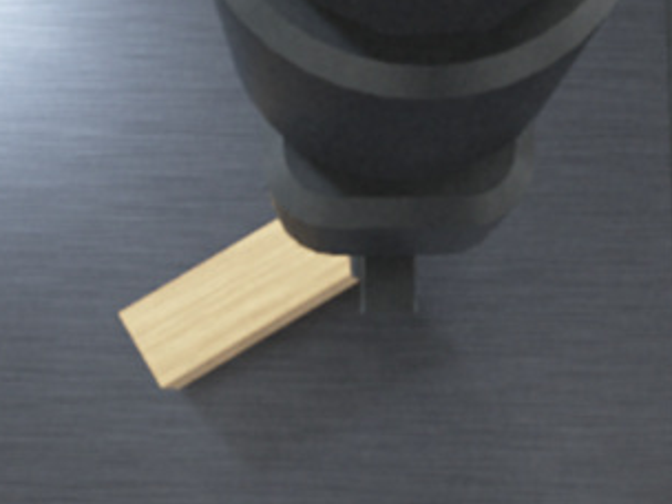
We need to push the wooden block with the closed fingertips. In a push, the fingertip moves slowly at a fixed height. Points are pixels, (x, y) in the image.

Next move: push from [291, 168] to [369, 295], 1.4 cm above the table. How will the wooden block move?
It slides, and turns clockwise by about 45° (seen from above).
